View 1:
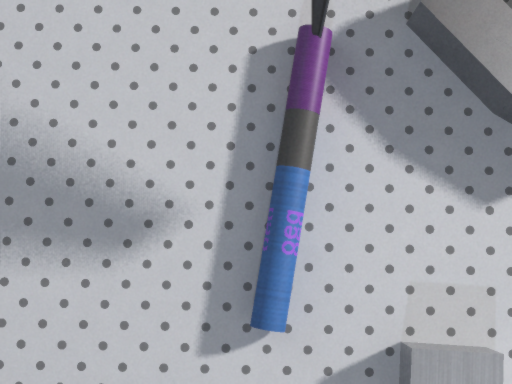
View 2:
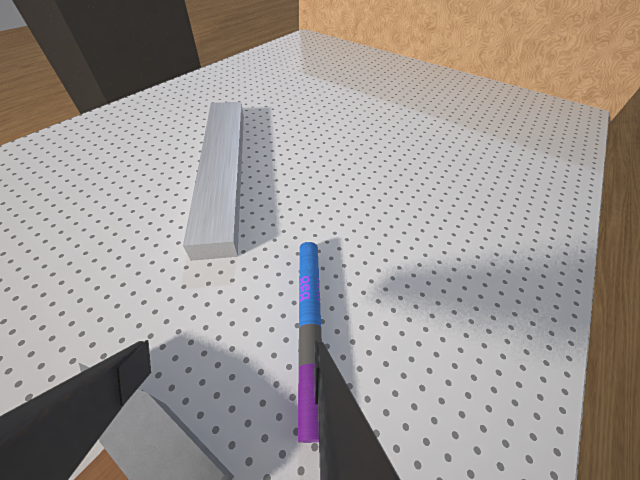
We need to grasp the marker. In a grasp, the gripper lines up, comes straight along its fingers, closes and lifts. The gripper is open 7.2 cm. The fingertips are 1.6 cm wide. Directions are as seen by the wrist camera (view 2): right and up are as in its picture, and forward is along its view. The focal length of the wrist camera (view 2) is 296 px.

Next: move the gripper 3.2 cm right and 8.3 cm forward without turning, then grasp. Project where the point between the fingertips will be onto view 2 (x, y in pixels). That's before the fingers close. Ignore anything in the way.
[310, 311]

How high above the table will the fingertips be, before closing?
1.3 cm

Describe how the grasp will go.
It's held firmly, and lifts cleanly.

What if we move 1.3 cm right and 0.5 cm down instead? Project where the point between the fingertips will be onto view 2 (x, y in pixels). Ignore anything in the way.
[261, 367]

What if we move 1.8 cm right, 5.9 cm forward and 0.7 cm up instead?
[288, 309]
